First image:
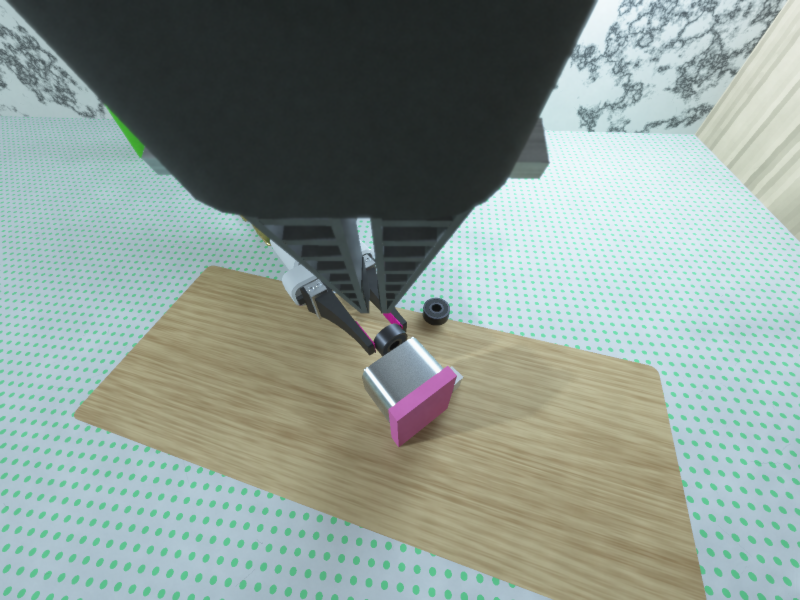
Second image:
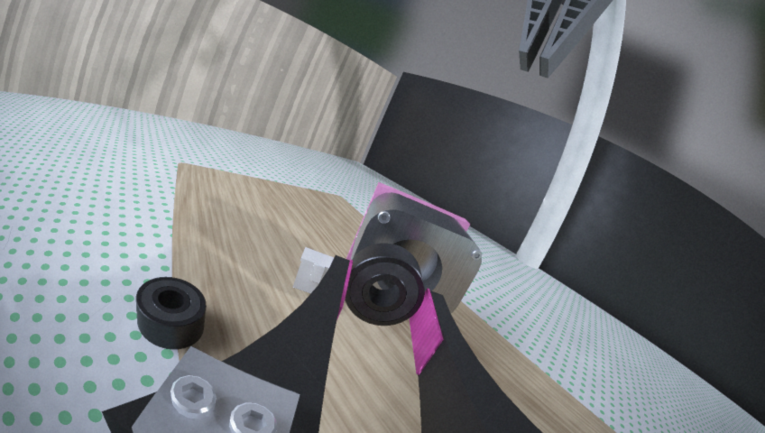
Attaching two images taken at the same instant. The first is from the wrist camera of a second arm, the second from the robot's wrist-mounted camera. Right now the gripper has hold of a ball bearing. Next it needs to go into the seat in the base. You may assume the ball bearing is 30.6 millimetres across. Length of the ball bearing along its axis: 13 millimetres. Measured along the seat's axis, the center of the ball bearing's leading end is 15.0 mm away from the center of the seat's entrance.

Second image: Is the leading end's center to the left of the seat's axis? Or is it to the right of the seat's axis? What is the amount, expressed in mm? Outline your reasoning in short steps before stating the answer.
Leading end at (384, 277), seat at (408, 271)
Gap along the axis ≈ 15.0 mm
Pushed straight in, it lands at (383, 262)
Its miss has a component of 24.0 px left
Scale that way ≈ 2.17 px/mm
Offset = 24.0 / 2.17 = 11.1 mm
Answer: 11.1 mm left
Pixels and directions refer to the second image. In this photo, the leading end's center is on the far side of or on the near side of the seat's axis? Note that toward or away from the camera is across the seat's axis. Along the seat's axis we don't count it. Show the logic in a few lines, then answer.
The second image: leading end at (384, 277), seat at (408, 271)
The first image: leading end at (394, 345), seat at (393, 364)
Let g be the gap along the axis, d the offset away from the second image's camera, and s the offset to the right in the second image
s ≈ -11.1 mm
In the second image it looks 0.7 mm out along the axis: 0.45 g + 0.89 d + 0.08 s = 0.7
In the first image it looks 12.5 mm out along the axis: 0.92 g - 0.27 d + 0.27 s = 12.5
Solving: g = 15.1 mm, d = -5.9 mm
Answer: Near side
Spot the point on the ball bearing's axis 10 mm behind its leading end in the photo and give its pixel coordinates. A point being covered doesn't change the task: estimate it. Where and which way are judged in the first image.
(388, 338)
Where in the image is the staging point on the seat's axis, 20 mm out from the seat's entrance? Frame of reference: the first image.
(380, 348)
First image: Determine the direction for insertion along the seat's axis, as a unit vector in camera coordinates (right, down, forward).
[0.60, 0.63, -0.50]
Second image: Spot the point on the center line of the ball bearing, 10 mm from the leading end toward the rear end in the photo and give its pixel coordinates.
(384, 289)
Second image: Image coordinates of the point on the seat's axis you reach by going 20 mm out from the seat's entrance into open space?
(412, 292)
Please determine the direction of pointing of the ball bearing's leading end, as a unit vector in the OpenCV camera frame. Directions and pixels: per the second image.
[0.00, -0.28, 0.96]
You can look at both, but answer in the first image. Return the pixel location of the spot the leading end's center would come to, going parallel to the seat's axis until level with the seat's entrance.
(404, 356)
